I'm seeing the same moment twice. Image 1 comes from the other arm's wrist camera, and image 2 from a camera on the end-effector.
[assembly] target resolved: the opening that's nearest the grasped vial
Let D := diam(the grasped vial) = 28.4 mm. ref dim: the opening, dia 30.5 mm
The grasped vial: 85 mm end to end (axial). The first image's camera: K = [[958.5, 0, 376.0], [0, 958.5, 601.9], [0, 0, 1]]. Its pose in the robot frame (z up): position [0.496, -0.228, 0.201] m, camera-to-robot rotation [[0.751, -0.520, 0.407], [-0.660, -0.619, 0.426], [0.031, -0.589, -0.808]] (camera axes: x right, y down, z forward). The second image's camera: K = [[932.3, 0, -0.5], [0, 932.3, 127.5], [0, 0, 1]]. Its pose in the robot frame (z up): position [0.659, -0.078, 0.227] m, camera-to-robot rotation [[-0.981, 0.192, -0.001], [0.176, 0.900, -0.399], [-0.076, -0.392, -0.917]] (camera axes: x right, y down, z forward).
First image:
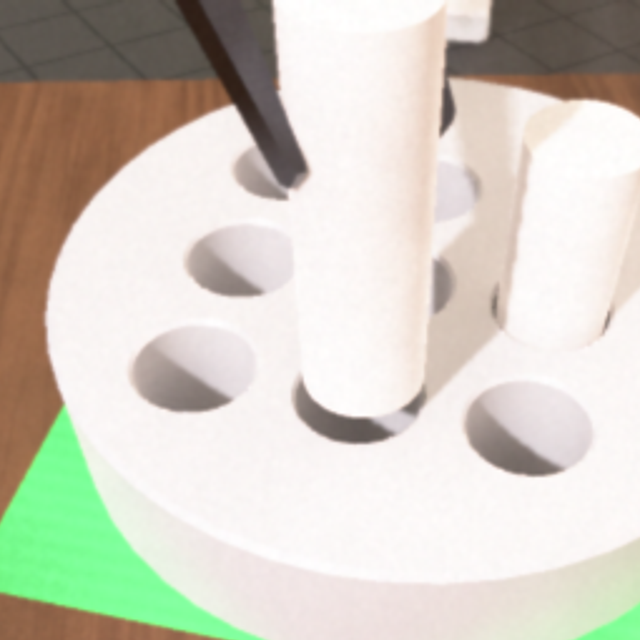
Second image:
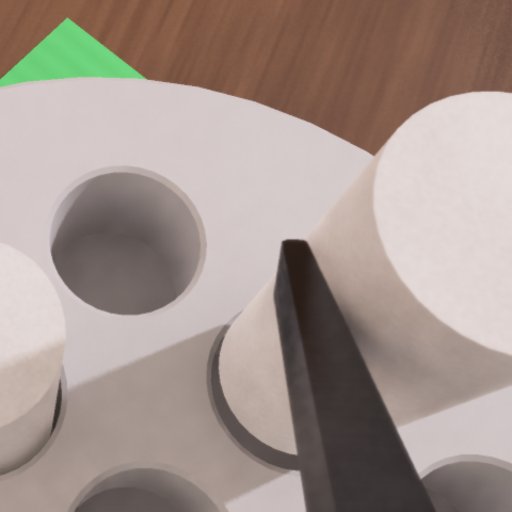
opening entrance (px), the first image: (358, 393)
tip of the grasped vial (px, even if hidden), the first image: (363, 375)
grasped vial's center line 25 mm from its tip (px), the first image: (363, 289)
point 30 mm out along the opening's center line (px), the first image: (358, 293)
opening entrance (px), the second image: (294, 384)
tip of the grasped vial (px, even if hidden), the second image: (296, 374)
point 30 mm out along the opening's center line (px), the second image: (342, 347)
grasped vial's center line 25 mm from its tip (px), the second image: (337, 345)
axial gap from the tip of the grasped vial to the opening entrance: 6 mm
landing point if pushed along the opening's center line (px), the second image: (288, 380)
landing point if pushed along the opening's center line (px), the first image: (363, 393)
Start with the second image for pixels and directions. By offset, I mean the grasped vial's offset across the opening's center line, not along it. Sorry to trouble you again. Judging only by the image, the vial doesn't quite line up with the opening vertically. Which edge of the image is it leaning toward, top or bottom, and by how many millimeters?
Top, 1 mm
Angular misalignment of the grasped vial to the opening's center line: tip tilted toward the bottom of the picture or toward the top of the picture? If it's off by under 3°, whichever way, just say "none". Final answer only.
none
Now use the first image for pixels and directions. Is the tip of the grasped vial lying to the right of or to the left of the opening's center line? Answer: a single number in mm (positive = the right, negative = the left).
+1
